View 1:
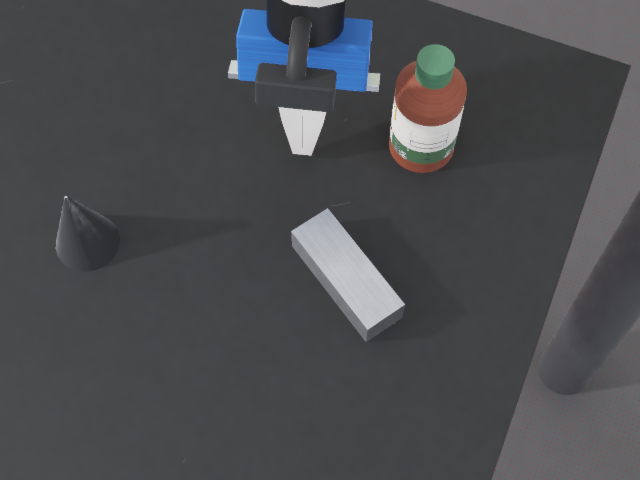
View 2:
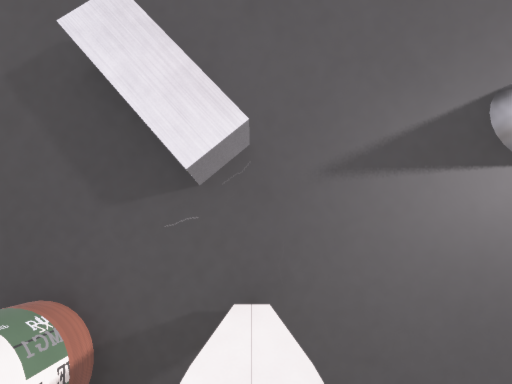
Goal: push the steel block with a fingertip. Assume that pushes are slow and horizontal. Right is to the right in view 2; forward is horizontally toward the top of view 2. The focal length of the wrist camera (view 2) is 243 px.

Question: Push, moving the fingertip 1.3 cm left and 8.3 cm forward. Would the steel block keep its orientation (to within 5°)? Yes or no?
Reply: No

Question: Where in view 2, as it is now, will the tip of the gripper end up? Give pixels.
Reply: [227, 137]

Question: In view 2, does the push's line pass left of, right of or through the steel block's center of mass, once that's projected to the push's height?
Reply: Right of it

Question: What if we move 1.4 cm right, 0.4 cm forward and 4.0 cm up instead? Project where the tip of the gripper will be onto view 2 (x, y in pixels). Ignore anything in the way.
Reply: [301, 330]

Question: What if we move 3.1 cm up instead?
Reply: [251, 337]

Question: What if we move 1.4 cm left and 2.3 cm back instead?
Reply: [218, 373]
